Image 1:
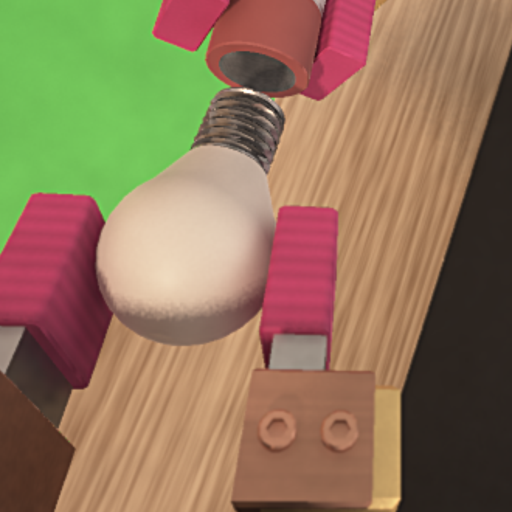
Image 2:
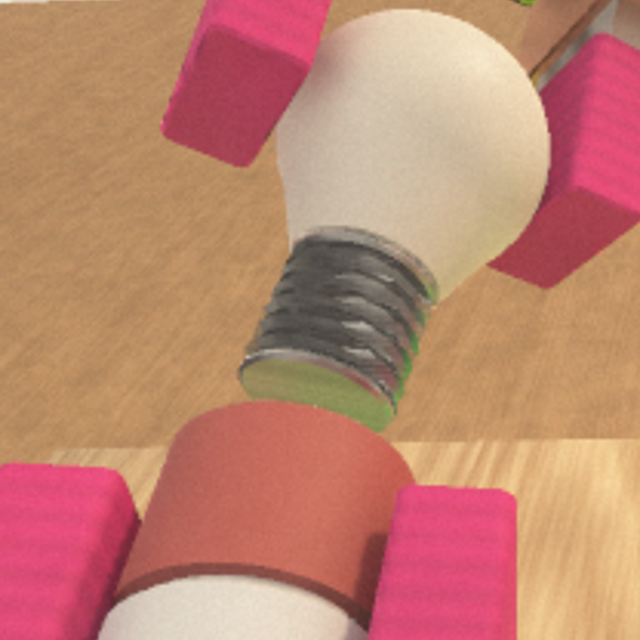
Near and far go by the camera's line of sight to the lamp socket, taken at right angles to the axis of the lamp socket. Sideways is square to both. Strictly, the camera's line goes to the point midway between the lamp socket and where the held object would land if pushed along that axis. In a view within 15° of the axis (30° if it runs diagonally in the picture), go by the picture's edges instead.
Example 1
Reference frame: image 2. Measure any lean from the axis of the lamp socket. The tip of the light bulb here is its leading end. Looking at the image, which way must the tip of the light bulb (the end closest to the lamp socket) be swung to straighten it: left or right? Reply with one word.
right
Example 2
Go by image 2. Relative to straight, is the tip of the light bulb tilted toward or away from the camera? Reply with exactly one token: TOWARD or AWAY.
AWAY
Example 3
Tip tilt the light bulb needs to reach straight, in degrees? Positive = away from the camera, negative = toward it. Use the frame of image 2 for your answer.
-13°
